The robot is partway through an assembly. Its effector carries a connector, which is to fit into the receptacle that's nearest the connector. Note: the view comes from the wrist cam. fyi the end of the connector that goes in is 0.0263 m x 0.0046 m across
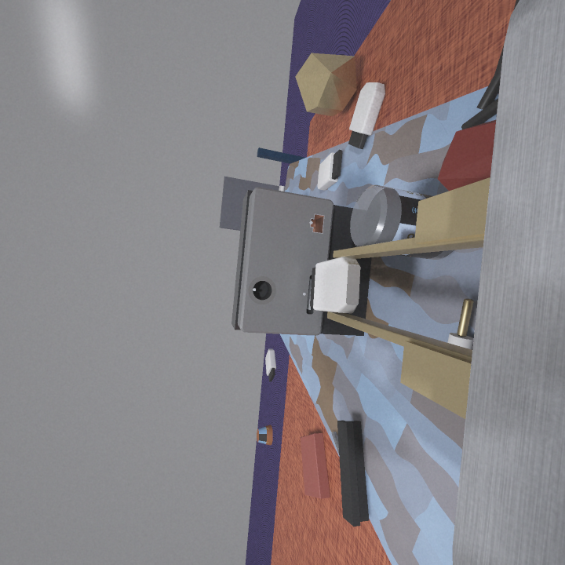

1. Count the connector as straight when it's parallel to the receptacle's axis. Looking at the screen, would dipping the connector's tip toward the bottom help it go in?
No
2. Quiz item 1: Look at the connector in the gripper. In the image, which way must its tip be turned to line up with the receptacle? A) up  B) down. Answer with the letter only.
A
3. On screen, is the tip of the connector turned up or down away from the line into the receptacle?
down
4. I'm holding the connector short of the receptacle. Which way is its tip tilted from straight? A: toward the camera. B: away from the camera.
A
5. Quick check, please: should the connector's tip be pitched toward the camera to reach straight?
No
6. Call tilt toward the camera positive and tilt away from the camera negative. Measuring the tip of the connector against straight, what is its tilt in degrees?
+3°
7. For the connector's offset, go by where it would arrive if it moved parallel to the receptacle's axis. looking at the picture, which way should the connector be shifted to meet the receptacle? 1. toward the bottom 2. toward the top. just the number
1
